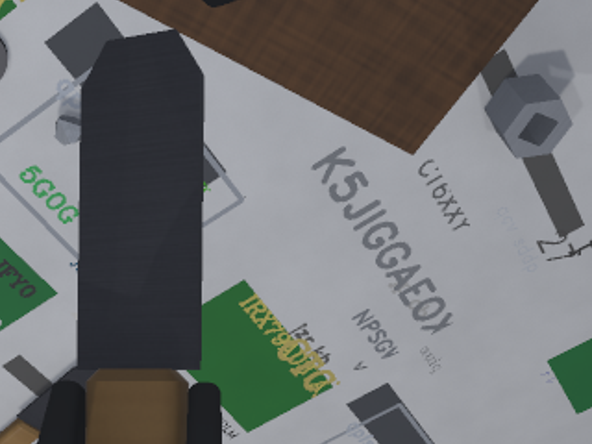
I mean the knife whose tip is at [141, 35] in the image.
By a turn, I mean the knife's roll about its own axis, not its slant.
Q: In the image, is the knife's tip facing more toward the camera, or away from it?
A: away
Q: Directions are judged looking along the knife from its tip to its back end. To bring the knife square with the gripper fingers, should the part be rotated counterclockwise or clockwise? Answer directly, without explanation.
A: counterclockwise
